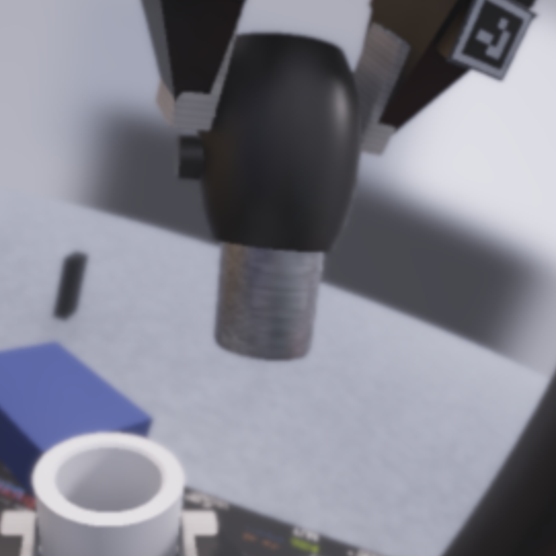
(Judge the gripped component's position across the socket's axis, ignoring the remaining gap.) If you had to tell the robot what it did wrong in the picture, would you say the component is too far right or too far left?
I'd say it's too far right.
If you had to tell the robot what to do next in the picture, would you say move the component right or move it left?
I'd say move it left.
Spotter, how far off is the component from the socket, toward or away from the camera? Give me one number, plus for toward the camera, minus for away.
-12.8 mm
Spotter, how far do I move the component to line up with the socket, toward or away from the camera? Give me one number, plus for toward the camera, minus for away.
+12.8 mm
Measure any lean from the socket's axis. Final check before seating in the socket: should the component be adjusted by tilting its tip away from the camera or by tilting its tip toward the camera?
It should be adjusted by tilting its tip 7° away from the camera.
